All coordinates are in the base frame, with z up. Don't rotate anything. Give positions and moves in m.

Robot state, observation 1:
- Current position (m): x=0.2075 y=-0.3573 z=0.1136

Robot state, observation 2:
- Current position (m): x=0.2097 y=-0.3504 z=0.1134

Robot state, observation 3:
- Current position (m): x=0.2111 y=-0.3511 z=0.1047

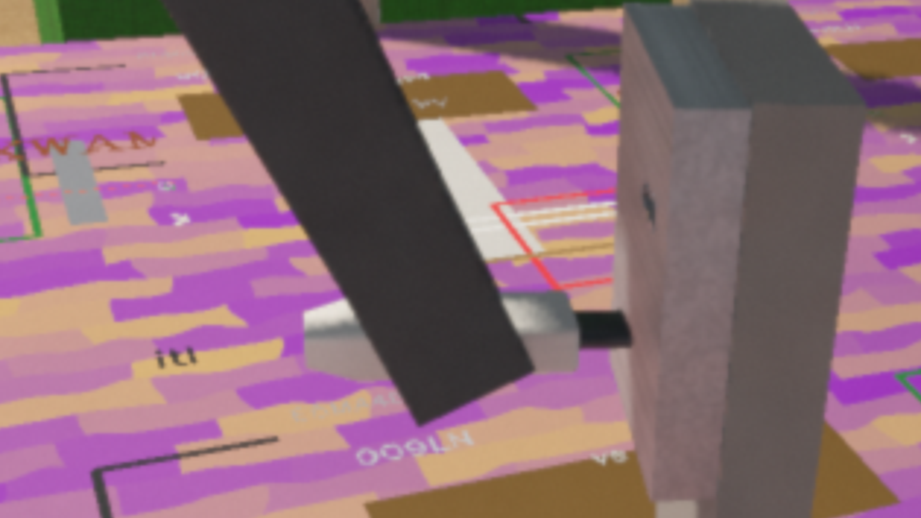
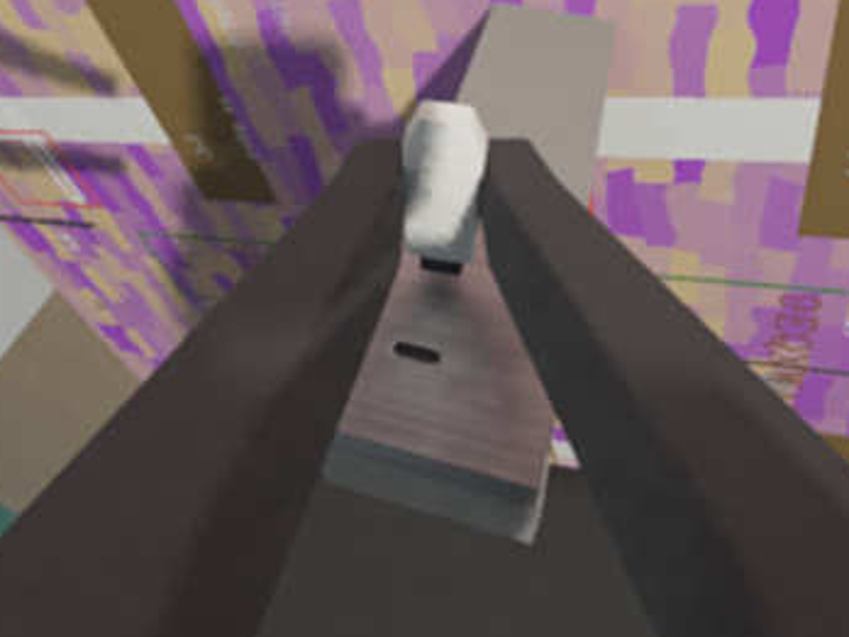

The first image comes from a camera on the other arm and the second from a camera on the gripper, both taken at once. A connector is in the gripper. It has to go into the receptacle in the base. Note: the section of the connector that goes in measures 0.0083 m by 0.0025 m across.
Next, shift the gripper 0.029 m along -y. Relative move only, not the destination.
x=0.0000 y=-0.0290 z=0.0000

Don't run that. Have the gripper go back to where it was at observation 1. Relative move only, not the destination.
x=-0.0036 y=-0.0062 z=0.0089
